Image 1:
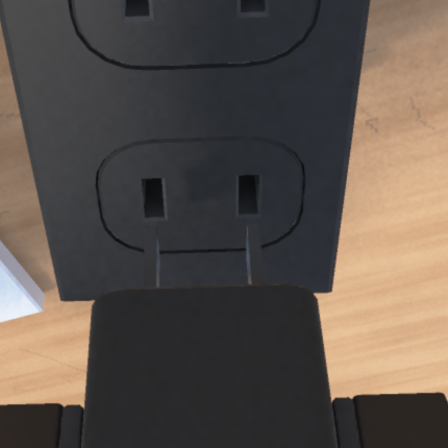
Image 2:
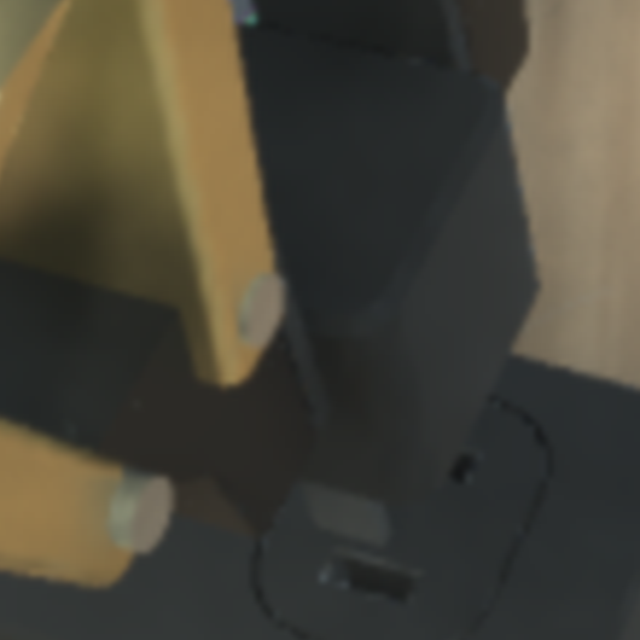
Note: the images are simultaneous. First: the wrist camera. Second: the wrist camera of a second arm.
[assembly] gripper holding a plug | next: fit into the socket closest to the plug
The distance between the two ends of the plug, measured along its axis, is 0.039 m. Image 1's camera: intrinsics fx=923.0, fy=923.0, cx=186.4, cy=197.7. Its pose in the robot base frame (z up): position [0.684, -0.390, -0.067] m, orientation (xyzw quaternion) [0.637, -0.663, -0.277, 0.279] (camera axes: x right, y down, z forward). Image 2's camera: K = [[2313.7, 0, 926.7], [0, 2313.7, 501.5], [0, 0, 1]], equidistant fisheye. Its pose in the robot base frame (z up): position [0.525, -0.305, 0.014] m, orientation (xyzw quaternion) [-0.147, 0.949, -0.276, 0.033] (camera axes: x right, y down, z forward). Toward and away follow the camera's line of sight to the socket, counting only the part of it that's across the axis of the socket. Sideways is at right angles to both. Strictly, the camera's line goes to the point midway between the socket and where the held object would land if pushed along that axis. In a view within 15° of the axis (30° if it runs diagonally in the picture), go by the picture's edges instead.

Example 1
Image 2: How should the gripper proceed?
It's lined up and straight, so slide it straight in.
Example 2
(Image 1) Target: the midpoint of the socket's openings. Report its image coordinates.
[200, 198]
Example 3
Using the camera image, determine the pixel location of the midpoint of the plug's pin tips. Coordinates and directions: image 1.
[202, 239]
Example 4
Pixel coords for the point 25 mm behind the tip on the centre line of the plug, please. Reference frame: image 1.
[207, 413]
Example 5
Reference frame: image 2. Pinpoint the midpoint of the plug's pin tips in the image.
[386, 469]
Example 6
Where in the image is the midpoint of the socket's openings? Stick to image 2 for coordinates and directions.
[400, 514]
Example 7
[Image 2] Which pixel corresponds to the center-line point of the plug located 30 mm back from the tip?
[315, 244]
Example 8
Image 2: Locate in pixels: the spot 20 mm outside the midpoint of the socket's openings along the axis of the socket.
[357, 379]
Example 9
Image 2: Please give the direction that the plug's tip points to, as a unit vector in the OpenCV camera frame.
[-0.02, 0.53, 0.85]
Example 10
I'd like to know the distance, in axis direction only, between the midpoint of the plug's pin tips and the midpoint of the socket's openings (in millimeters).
7 mm
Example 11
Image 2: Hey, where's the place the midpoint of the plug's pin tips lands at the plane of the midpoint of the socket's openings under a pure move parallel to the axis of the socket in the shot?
[401, 514]
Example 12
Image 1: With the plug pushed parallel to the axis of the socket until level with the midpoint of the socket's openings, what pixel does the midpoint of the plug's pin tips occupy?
[200, 198]
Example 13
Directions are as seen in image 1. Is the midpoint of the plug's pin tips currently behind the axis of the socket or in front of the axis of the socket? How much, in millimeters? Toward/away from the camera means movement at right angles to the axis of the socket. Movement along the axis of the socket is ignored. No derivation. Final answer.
0 mm
